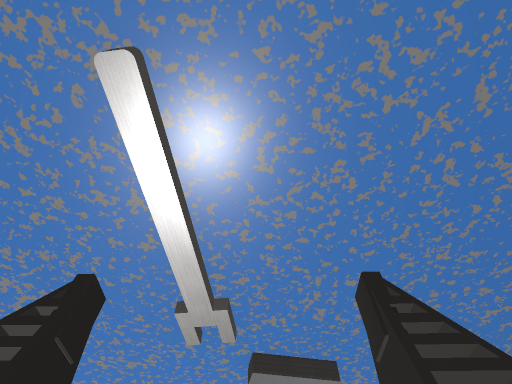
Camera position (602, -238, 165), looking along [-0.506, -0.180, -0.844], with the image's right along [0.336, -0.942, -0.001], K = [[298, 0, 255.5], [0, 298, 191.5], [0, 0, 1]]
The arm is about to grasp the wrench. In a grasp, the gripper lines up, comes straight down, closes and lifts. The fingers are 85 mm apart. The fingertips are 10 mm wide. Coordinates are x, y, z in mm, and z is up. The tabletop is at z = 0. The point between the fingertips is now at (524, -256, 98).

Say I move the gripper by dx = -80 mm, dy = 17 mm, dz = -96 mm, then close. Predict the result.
It's held firmly, and lifts cleanly.

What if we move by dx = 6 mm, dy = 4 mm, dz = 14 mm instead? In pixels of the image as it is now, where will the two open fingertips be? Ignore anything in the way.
(67, 311) and (371, 308)

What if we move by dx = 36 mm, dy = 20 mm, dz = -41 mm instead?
(100, 125) and (327, 122)
